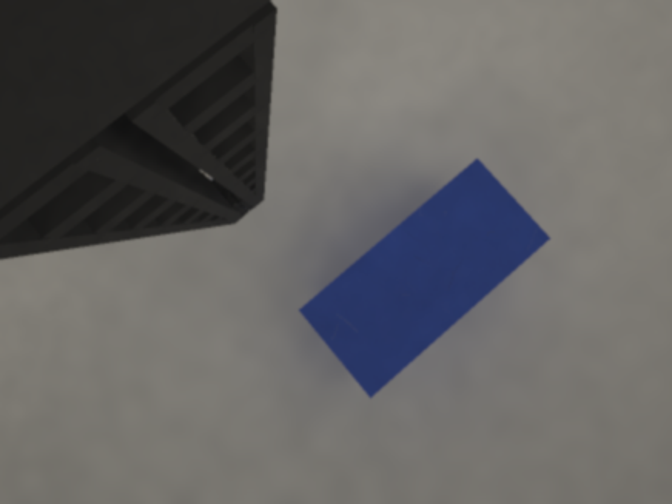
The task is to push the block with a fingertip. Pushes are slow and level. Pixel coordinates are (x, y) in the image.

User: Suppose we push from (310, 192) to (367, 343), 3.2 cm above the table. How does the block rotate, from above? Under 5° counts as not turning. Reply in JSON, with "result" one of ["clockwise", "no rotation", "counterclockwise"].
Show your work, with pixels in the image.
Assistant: In the image, it goes mostly down.
The center of mass is at (416, 275).
The push's line passes left of the center of mass.
Pushing down, left of the center of mass, turns it counterclockwise.
Answer: {"result": "counterclockwise"}
